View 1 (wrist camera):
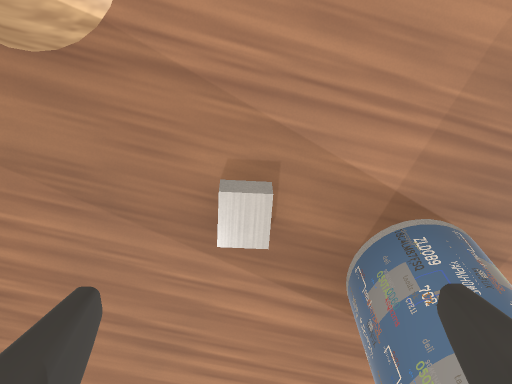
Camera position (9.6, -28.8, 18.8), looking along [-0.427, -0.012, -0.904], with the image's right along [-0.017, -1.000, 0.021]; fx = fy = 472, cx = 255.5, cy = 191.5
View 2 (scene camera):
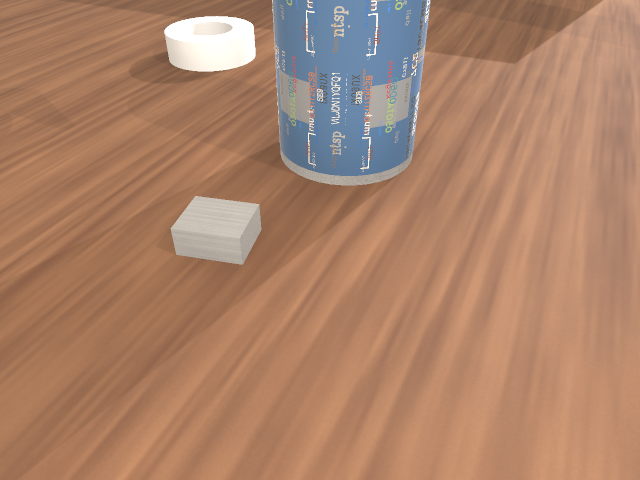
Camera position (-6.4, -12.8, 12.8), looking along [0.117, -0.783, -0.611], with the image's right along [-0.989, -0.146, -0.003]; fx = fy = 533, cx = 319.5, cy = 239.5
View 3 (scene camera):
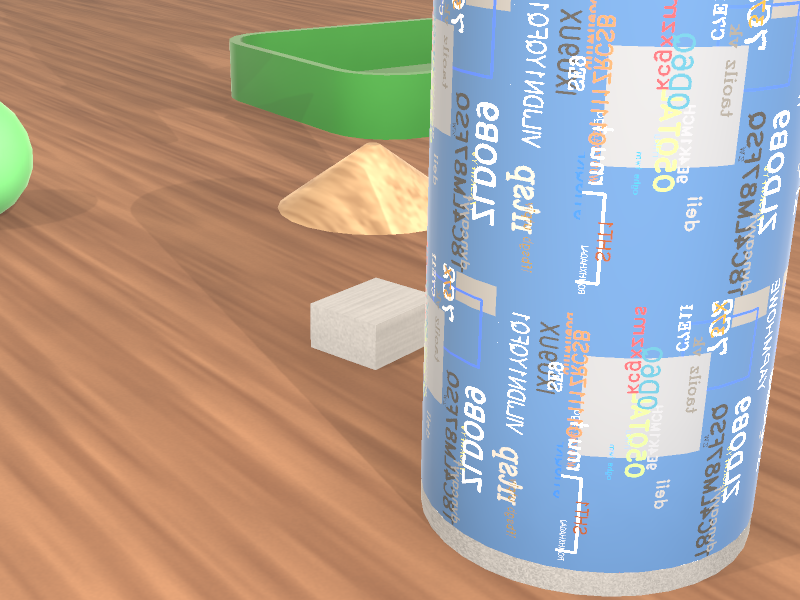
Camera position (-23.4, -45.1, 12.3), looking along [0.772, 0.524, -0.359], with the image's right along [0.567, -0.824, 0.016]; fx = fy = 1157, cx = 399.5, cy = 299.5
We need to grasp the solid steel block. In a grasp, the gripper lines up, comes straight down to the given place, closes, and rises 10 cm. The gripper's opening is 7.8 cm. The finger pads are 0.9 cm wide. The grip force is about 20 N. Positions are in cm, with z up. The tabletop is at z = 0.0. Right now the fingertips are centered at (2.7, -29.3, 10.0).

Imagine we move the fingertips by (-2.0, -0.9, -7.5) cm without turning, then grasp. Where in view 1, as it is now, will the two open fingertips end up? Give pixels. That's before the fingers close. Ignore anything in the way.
(185, 219) and (383, 218)

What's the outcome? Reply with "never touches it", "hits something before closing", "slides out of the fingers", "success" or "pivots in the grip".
never touches it

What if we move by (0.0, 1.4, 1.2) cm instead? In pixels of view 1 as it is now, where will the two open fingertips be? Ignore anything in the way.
(19, 339) and (395, 335)

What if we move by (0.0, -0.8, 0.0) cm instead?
(136, 300) and (473, 297)
